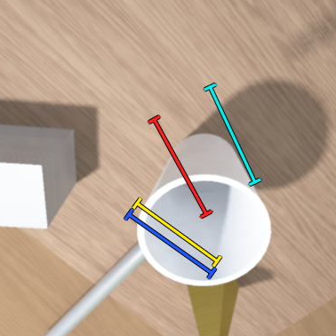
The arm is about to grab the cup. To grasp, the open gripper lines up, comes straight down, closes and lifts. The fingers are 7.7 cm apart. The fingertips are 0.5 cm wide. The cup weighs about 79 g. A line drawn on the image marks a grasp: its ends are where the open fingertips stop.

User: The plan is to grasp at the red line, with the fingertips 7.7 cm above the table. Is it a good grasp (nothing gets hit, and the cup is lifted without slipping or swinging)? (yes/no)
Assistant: yes
